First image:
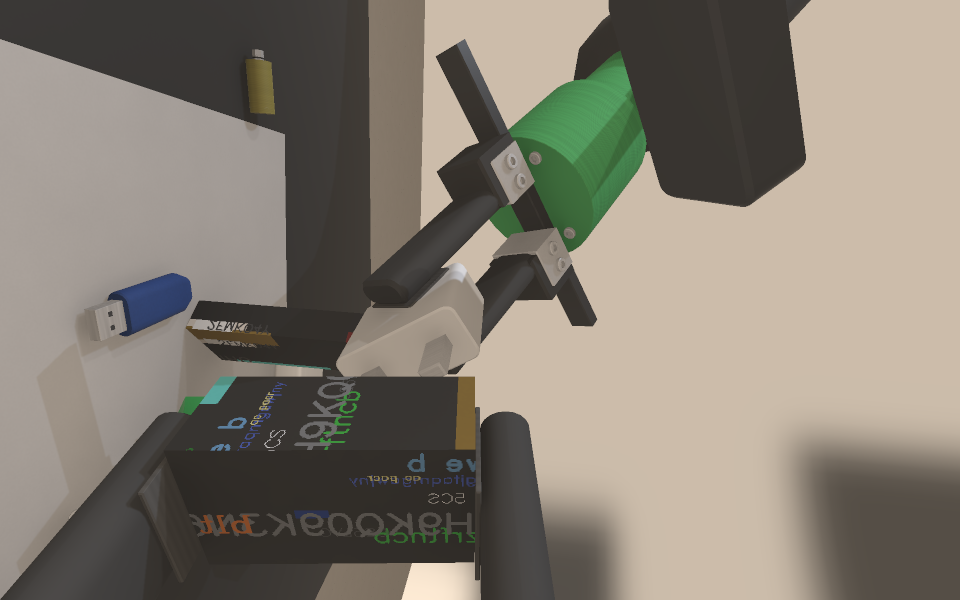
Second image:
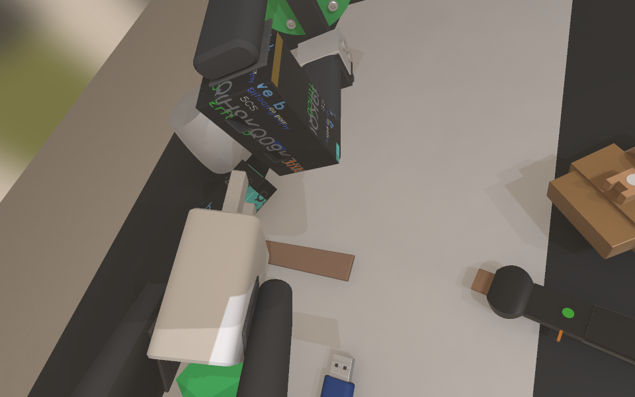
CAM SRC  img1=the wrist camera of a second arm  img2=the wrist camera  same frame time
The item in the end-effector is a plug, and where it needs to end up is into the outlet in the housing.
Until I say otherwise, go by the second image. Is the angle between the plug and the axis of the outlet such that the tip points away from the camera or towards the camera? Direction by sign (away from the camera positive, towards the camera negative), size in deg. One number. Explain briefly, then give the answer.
Tip at [245, 191]
30 mm back along its center line: [225, 284]
If it were straight, that would be at [232, 285]
The difference has a component of 0.3 px towards the camera
At about 0.48 px/mm, that's 0.3 / 0.48 = 0.6 mm
Its rear end leans asin(0.6 / 30) = 1° that way, so its tip points away from the camera
Final answer: 1
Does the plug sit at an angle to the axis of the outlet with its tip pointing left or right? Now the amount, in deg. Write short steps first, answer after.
Tip at [245, 191]
30 mm back along its center line: [225, 284]
If it were straight, that would be at [232, 285]
The difference has a component of 7.3 px left
At about 3.59 px/mm, that's 7.3 / 3.59 = 2.0 mm
Its rear end leans asin(2.0 / 30) = 4° that way, so its tip points right
Final answer: Right, 4 degrees
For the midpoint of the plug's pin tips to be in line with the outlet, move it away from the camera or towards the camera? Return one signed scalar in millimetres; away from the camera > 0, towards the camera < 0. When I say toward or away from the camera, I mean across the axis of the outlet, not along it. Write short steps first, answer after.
The second image: tip at [245, 191], outlet at [258, 142]
The first image: tip at [395, 391], outlet at [367, 453]
Let g be the gap along the axis, d the offset away from the second image's camera, and s the offset to the right in the second image
s ≈ -2.0 mm
In the second image it looks 16.5 mm out along the axis: 0.84 g + 0.54 d + 0.01 s = 16.5
In the first image it looks 15.9 mm out along the axis: 0.73 g - 0.57 d + 0.38 s = 15.9
Solving: g = 21.1 mm, d = -2.2 mm
Final answer: 2.2
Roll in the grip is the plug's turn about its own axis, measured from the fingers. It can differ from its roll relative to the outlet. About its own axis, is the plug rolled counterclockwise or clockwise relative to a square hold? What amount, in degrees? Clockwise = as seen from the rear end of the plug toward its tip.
Clockwise, 2 degrees
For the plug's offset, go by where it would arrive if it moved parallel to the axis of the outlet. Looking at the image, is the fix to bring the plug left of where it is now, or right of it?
The fix is to bring it right.
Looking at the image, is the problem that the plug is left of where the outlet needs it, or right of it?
It's left of it.
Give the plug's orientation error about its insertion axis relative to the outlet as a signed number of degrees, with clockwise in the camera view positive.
30°
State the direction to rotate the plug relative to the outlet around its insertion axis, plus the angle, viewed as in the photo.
counterclockwise, 30°
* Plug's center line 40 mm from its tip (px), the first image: [420, 318]
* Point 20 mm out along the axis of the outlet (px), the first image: [382, 394]
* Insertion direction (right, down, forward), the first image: [0.01, 0.46, -0.89]
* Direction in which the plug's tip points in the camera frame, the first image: [-0.04, 0.43, -0.90]
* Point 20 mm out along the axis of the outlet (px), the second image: [252, 192]
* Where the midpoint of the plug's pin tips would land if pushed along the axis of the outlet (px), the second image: [253, 137]
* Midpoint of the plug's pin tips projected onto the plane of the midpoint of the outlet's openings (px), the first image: [381, 453]
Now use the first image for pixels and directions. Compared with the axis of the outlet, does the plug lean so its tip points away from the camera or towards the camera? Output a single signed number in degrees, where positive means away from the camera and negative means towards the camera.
-1
